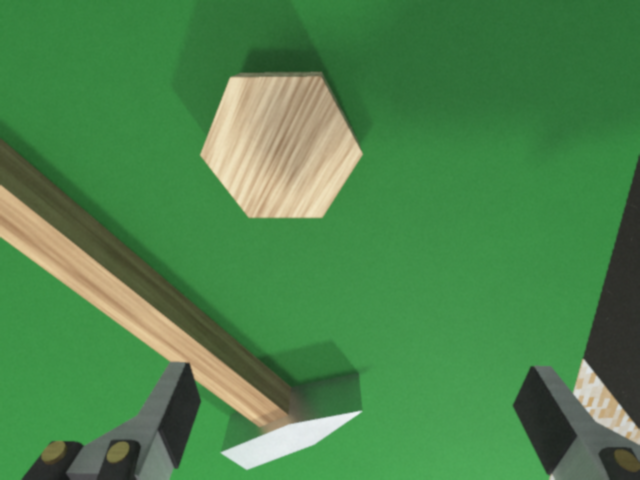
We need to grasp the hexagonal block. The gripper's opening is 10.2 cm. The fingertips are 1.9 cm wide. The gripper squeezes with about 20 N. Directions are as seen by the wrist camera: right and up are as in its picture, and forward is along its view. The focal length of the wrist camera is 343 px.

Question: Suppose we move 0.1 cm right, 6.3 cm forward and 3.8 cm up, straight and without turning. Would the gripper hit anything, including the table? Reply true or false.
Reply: false

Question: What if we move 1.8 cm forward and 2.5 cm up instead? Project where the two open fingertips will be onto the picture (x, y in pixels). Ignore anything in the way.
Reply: (213, 293) and (491, 295)

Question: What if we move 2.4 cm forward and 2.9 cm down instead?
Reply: (218, 431) and (483, 435)
